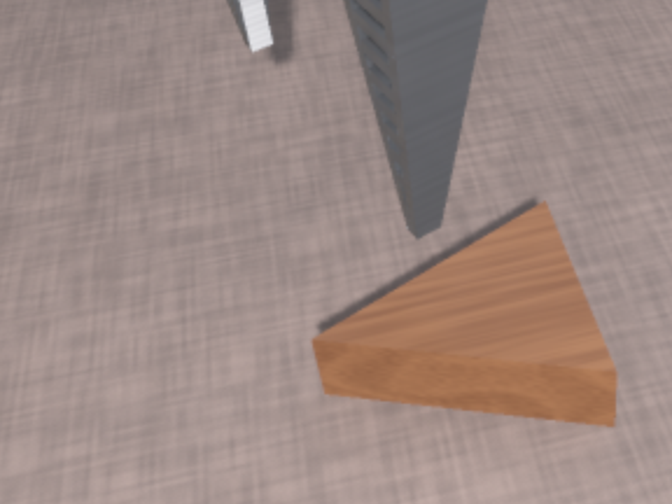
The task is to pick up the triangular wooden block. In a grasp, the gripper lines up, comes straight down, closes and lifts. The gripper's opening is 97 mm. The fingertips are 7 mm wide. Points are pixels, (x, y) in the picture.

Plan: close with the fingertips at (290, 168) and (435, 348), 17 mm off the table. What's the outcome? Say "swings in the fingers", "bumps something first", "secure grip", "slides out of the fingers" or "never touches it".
bumps something first
